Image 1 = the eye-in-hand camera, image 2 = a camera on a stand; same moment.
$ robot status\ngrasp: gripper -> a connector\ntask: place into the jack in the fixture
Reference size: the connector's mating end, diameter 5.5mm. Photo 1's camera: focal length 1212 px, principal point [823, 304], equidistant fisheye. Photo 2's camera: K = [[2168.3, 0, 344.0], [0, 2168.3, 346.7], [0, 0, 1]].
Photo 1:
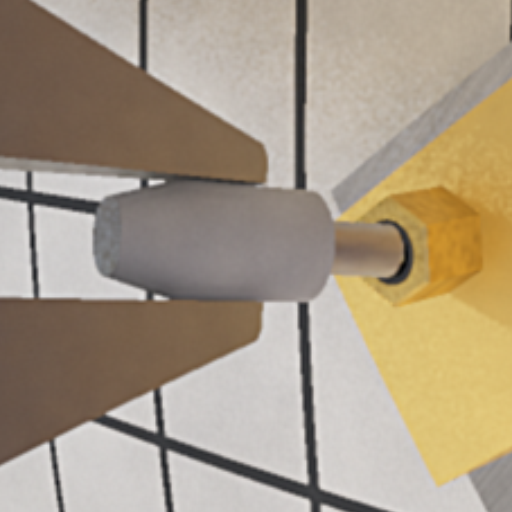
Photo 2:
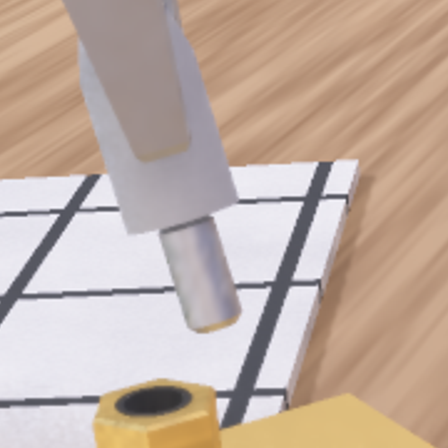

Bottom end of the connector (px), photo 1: [393, 251]
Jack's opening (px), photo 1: [389, 252]
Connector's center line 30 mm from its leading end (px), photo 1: [133, 237]
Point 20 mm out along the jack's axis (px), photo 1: [257, 283]
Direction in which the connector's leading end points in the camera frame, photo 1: [0.56, 0.01, 0.83]
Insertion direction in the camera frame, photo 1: [0.38, -0.19, 0.91]
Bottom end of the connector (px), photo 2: [217, 327]
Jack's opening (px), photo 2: [153, 401]
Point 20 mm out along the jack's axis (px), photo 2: [127, 203]
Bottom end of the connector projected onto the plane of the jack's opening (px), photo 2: [224, 390]
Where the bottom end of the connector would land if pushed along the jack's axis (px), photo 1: [433, 242]

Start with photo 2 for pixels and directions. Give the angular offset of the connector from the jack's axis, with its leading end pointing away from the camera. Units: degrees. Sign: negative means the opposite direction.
-12

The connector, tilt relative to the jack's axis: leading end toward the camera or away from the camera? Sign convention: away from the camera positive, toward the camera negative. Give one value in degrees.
-12

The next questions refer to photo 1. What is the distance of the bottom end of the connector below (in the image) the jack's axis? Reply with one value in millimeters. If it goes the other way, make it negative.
0.0

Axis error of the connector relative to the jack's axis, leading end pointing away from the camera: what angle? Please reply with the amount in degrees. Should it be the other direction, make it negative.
-10

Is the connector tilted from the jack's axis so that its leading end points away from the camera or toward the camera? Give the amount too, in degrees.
Toward, 10°
